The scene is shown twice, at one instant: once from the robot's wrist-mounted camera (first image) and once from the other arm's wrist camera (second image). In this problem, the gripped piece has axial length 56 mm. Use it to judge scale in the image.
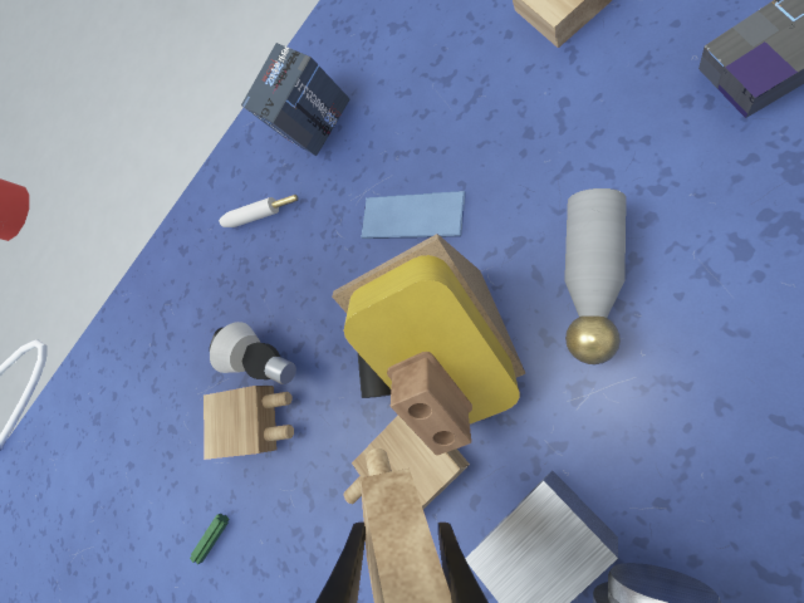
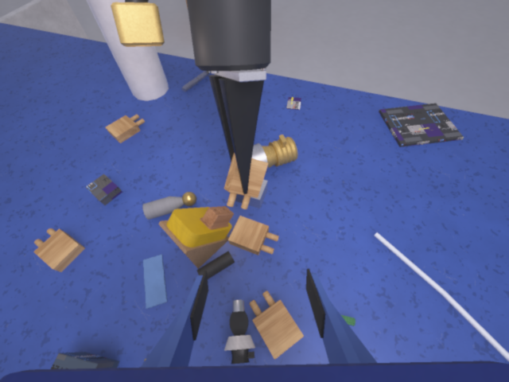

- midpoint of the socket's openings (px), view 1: [432, 425]
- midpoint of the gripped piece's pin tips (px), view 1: [377, 474]
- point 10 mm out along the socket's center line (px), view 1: [433, 448]
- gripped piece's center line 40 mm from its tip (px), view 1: [405, 592]
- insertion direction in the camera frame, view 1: [0.03, -0.57, 0.82]
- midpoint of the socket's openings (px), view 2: [222, 210]
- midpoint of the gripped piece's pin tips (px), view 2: [237, 207]
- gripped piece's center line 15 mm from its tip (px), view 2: [240, 194]
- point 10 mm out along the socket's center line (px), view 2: [226, 203]
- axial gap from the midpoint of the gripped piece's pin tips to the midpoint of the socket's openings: 18.7 mm
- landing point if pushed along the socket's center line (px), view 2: [228, 220]
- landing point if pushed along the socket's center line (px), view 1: [380, 430]
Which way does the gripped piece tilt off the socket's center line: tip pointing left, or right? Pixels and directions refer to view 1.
left
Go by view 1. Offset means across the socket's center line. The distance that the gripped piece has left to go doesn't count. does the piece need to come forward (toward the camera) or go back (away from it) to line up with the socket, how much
forward, 3.4 mm
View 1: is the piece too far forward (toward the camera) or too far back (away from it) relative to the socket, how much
too far back, 3.4 mm
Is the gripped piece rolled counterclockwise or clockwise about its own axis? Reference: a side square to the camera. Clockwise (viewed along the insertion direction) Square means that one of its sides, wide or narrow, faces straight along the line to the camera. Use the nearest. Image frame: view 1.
clockwise
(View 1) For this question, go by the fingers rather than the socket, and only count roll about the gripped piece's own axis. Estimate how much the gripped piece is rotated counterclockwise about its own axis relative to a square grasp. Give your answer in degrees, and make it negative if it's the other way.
+1
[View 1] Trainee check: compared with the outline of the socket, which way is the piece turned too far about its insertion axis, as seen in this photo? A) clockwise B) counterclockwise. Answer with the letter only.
A
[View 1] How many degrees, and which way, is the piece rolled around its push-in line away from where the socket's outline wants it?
33° clockwise.
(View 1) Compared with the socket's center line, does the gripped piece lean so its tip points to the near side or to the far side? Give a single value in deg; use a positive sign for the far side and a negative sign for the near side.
+9
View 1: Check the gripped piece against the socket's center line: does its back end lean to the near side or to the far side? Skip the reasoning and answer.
near side
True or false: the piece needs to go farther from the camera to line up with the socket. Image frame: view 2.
True
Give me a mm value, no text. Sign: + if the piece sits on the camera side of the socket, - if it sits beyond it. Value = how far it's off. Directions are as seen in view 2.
14.8
